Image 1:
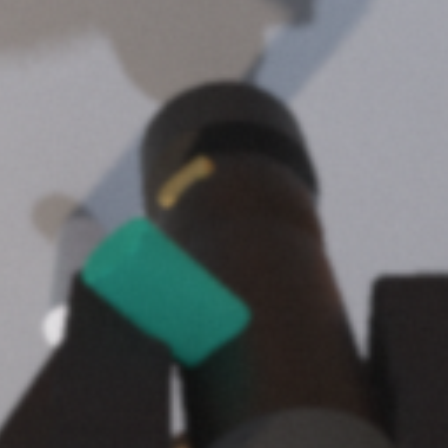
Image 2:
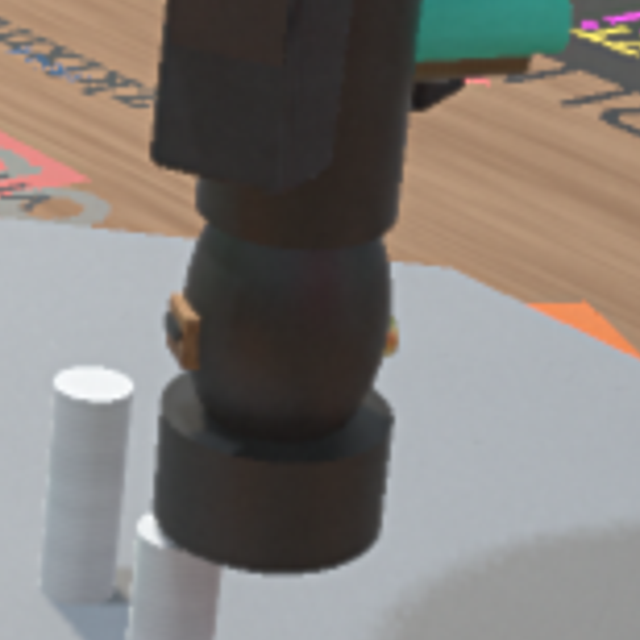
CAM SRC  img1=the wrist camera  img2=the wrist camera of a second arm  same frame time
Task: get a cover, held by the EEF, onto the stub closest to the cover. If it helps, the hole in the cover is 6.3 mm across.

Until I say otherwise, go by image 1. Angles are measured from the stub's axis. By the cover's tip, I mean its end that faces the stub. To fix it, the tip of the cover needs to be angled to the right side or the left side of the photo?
It needs to be angled to the right side.

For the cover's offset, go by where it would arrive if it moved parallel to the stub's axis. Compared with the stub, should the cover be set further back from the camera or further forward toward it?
Further back

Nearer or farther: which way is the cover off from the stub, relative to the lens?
Nearer

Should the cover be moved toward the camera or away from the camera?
away from the camera

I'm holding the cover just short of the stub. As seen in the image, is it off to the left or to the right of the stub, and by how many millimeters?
To the left, 2.7 mm

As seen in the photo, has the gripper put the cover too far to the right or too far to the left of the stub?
It has put it too far to the left.
